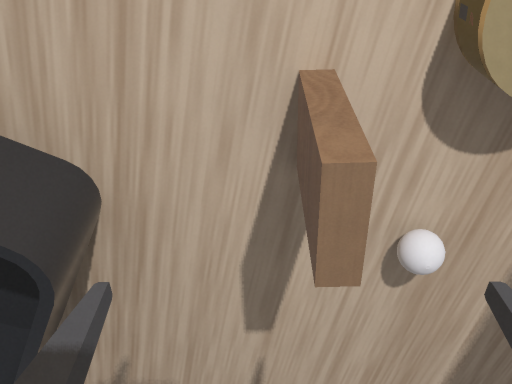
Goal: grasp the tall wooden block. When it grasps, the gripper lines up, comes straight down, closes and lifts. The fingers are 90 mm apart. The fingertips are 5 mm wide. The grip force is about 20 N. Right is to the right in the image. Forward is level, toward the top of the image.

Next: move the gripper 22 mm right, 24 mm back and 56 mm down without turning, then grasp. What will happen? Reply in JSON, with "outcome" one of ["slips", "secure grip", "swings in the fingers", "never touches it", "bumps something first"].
{"outcome": "never touches it"}

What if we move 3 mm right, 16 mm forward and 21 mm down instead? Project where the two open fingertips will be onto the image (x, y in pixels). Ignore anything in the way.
(132, 183) and (478, 182)

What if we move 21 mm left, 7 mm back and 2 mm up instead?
(29, 314) and (397, 313)

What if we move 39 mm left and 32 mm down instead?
(9, 210) and (309, 209)

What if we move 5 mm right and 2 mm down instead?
(132, 281) and (501, 281)

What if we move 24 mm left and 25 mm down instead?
(49, 225) and (364, 224)
